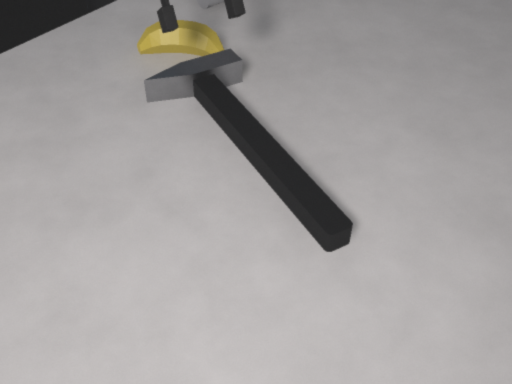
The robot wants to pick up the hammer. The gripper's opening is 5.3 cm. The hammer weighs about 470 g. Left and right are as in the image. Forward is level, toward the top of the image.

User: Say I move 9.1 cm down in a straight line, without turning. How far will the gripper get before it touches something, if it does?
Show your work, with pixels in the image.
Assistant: Path of the gripper's tip: (204, 23) to (209, 106)
Height above the table: 8.2 cm to -0.8 cm
After 6.0 cm, a finger hits the hammer at (228, 63).
Answer: About 6.0 cm
